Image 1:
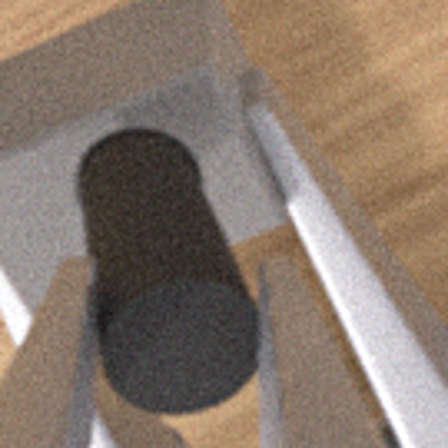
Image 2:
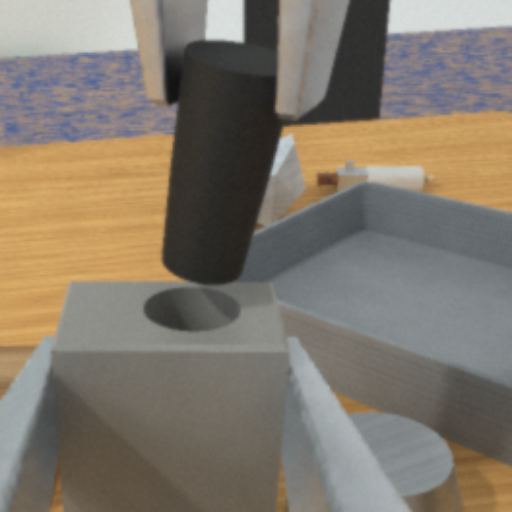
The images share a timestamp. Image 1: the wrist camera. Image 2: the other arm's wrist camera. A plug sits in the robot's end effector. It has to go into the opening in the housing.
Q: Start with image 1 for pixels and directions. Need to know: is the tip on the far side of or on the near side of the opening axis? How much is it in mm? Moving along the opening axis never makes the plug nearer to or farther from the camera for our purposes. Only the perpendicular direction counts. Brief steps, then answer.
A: Image 1: tip at (137, 184), opening at (138, 186)
Image 2: tip at (202, 263), opening at (191, 308)
Let g be the gap along the axis, d the offset away from image 1's camera, and s the offset to the right in image 1
s ≈ -0.3 mm
In image 1 it looks -0.3 mm out along the axis: 0.47 g + 0.88 d = -0.3
In image 2 it looks 9.4 mm out along the axis: 0.89 g - 0.4 d - 0.21 s = 9.4
Solving: g = 8.3 mm, d = -4.8 mm
=> Near side, 4.8 mm

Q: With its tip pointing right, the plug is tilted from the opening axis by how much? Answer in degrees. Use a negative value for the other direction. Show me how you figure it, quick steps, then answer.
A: Tip at (137, 184)
30 mm back along its center line: (167, 292)
If it were straight, that would be at (130, 290)
The difference has a component of 37.3 px right
At about 7.5 px/mm, that's 37.3 / 7.5 = 5.0 mm
Its tail end leans asin(5.0 / 30) = 10° that way, so its tip points left
=> -10
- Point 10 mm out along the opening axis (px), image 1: (137, 217)
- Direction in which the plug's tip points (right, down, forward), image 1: [-0.15, -0.53, 0.83]
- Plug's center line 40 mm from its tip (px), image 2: (238, 74)
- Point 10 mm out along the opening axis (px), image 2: (192, 264)
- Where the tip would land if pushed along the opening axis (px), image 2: (201, 299)
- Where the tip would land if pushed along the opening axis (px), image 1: (138, 159)
